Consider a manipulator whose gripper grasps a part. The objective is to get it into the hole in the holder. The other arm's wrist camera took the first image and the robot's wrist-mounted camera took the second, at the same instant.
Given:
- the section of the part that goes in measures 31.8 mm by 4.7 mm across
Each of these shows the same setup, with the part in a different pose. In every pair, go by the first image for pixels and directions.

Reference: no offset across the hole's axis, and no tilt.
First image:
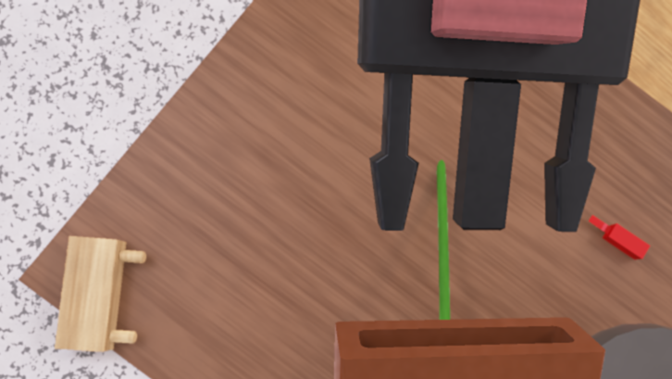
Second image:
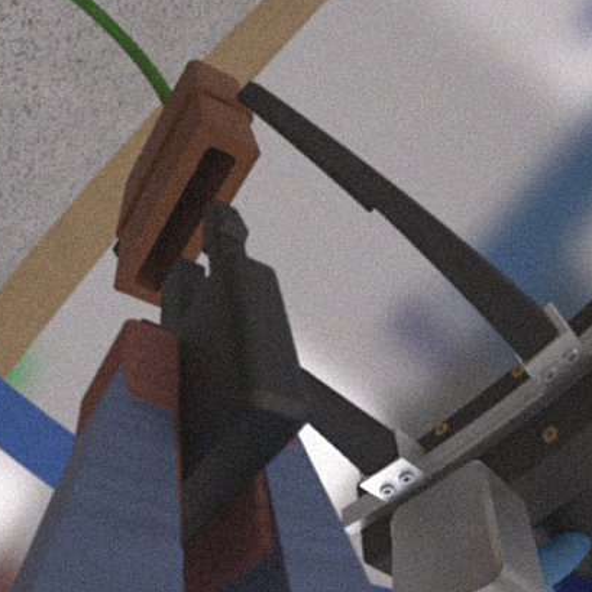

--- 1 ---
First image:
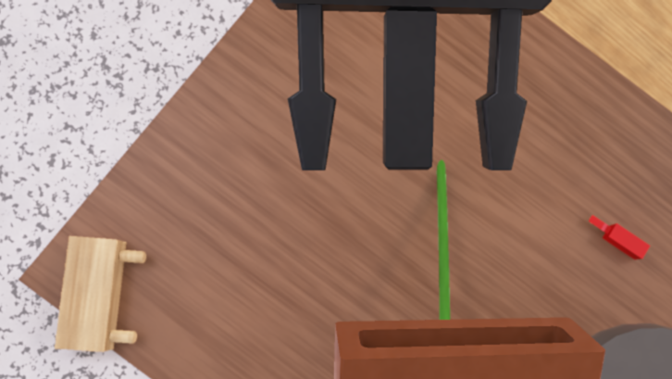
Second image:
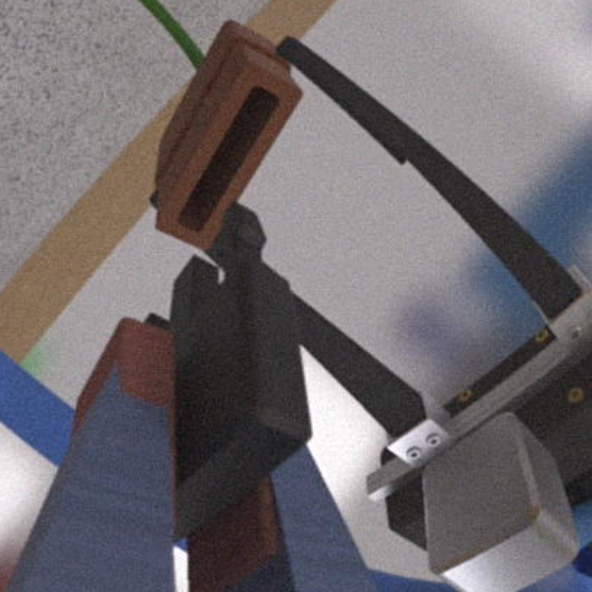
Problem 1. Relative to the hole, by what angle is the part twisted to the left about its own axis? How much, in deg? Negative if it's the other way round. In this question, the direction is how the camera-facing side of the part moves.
4
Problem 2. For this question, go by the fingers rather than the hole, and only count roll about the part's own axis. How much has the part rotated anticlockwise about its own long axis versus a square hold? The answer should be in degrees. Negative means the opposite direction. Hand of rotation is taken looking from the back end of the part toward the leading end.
-4
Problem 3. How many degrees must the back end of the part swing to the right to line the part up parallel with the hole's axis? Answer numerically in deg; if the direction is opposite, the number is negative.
2
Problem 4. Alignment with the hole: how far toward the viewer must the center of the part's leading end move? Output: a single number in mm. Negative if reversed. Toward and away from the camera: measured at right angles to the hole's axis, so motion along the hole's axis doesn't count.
-1.6
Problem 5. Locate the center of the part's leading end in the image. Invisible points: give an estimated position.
[406, 168]
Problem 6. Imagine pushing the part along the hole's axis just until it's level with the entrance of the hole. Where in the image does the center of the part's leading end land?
[397, 334]
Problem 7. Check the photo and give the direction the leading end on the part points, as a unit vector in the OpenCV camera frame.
[-0.01, 0.97, 0.26]

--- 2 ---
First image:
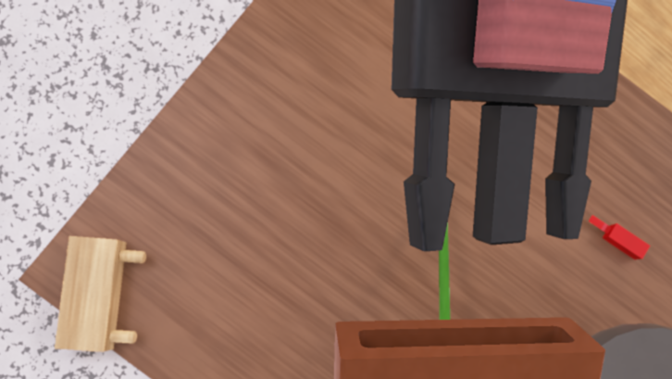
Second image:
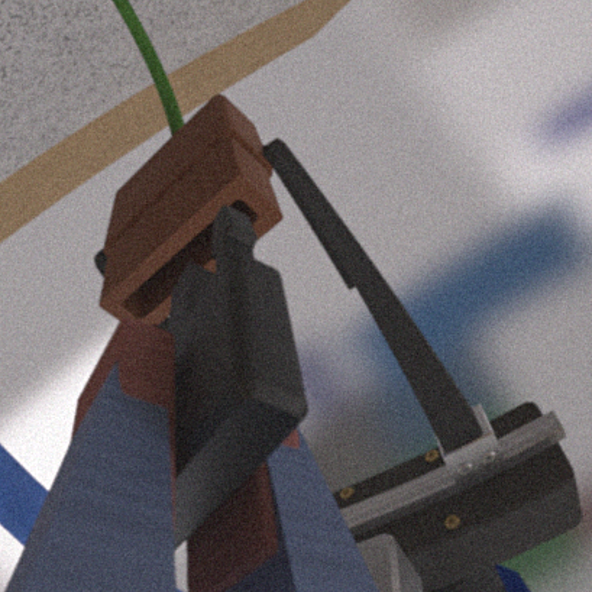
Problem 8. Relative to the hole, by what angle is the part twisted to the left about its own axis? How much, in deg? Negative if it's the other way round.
-17
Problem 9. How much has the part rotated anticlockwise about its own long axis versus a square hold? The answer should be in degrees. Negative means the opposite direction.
0
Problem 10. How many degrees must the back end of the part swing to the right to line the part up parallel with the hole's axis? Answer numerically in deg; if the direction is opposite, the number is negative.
2
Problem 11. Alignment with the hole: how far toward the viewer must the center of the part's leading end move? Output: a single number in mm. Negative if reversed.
4.5
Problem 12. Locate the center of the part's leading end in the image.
[498, 241]
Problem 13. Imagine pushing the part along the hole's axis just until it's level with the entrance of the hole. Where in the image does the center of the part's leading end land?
[489, 326]
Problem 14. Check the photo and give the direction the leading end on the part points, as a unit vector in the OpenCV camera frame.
[-0.03, 0.97, 0.23]

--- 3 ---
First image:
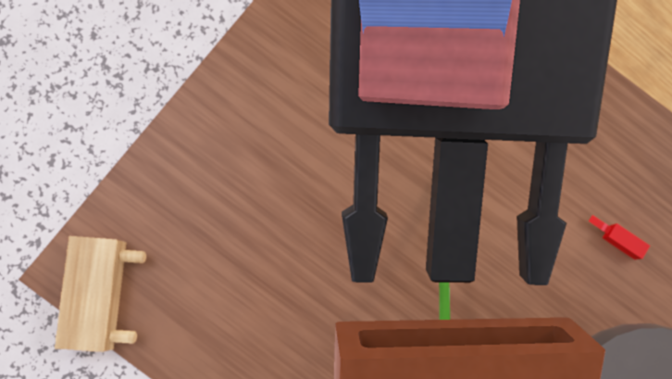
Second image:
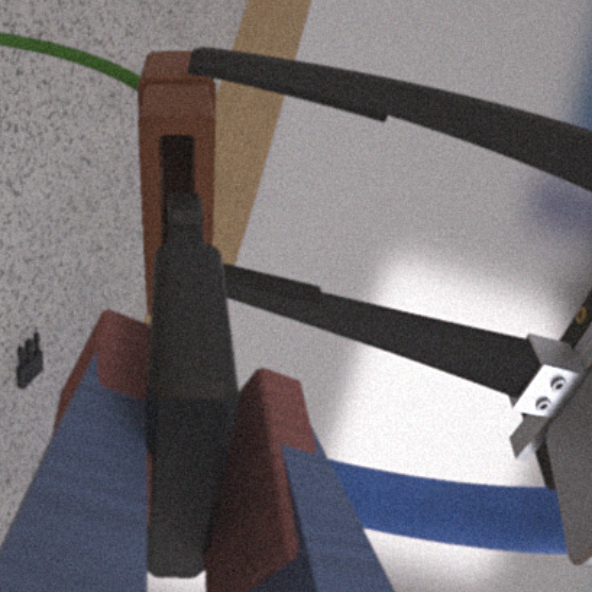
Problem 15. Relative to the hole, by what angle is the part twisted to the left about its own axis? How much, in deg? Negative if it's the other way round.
4
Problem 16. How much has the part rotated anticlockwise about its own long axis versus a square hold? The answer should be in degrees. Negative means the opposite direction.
23
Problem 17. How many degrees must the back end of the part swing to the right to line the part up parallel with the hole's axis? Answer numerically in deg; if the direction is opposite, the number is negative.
0
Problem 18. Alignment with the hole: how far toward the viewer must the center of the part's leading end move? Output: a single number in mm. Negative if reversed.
-1.3
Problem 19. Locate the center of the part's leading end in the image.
[449, 278]
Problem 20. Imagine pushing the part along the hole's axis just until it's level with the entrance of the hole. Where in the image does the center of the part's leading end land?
[444, 337]
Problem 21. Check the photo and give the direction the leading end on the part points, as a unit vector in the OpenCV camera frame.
[-0.05, 0.96, 0.29]

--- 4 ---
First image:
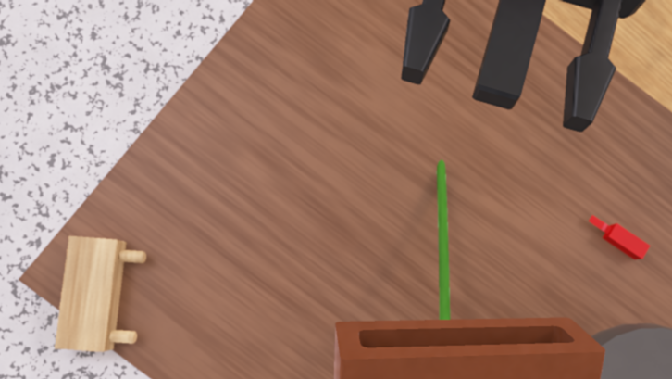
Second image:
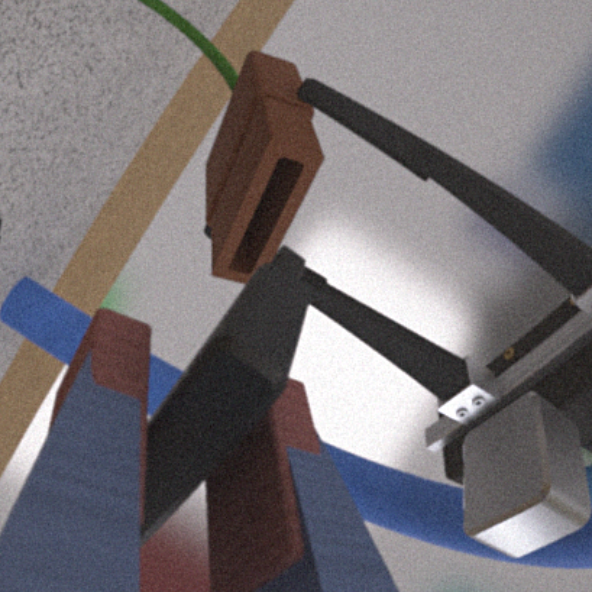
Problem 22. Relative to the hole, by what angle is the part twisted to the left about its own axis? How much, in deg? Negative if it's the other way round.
11
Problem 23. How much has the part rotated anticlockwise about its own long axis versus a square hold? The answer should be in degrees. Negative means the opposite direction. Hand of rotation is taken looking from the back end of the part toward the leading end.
-3
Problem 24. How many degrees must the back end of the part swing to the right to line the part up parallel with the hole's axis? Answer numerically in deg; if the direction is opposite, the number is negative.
-9
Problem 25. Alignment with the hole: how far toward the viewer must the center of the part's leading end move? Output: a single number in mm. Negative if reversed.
7.8
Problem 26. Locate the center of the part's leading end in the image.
[494, 100]
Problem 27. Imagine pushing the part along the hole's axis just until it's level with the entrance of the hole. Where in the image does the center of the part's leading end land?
[472, 316]
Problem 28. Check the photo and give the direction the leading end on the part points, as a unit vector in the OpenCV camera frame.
[-0.28, 0.95, -0.15]

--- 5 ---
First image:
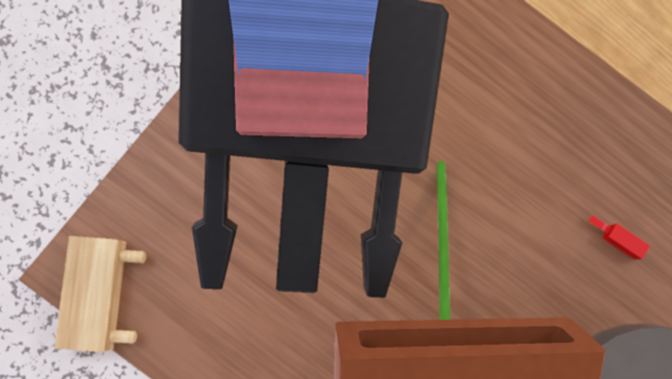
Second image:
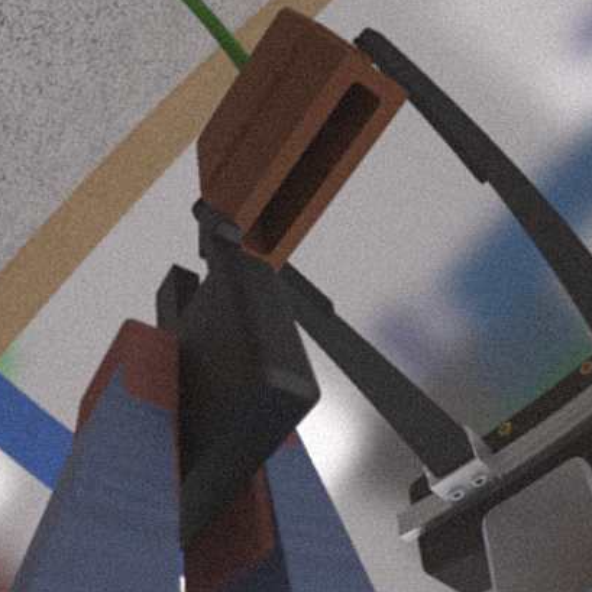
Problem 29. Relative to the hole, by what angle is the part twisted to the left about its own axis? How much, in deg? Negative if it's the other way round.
-2
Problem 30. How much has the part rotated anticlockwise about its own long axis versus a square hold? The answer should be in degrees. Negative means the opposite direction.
-1
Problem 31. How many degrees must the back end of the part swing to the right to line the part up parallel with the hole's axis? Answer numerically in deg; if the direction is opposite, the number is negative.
-4
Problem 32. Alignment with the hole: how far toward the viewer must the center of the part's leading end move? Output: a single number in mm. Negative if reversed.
5.4
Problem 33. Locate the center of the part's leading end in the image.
[296, 287]
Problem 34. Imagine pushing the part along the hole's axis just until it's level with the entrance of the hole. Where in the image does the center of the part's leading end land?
[296, 313]
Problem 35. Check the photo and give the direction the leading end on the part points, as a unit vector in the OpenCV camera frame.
[-0.12, 0.95, 0.28]
